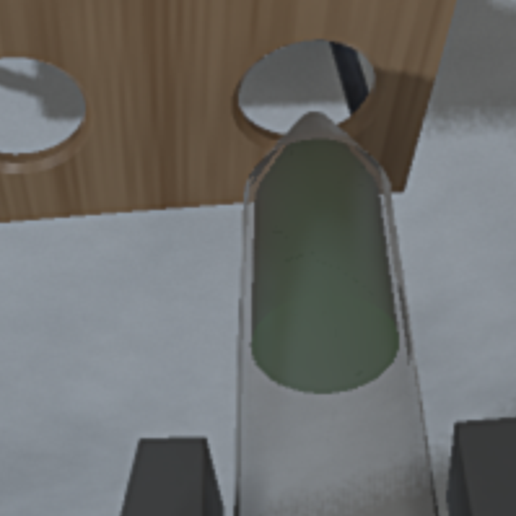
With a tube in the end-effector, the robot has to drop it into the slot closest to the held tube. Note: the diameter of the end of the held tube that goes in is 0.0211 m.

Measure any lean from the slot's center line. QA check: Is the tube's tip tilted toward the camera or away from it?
The tip is tilted 12.6° away from the camera.
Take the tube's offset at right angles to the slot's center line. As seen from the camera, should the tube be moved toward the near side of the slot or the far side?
near
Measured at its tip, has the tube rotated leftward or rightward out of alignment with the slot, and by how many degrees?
Rightward, 6.2°
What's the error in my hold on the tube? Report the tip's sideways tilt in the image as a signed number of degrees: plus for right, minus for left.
6.2°
